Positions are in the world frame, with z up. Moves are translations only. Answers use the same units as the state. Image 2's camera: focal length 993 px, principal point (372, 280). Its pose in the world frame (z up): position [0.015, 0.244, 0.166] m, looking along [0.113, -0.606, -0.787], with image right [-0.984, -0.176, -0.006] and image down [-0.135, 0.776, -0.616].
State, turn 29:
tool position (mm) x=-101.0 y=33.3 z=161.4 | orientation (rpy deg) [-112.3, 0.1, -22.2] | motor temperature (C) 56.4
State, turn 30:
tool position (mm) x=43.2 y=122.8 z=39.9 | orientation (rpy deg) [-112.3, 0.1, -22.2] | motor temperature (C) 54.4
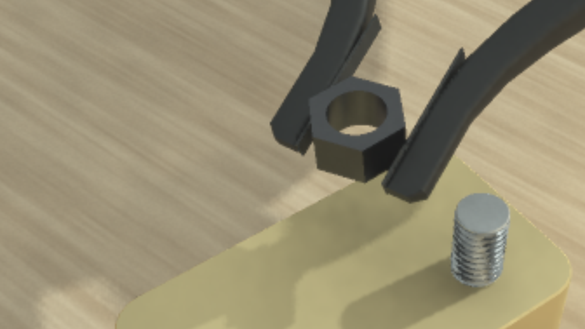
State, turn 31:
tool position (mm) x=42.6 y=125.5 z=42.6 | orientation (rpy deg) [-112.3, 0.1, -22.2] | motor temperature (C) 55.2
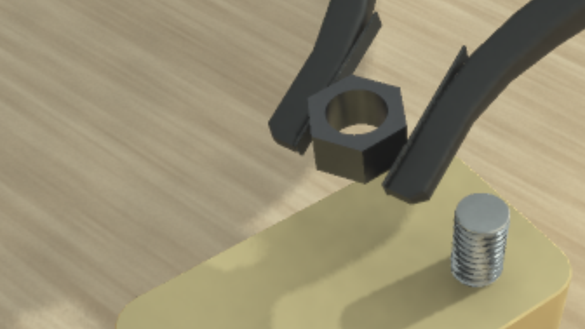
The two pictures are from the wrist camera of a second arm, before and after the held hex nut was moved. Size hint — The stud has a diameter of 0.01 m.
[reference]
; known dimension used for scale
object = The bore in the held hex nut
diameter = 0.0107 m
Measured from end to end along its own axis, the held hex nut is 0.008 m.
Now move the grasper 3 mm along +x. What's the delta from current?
x=3.0 y=0.0 z=0.0
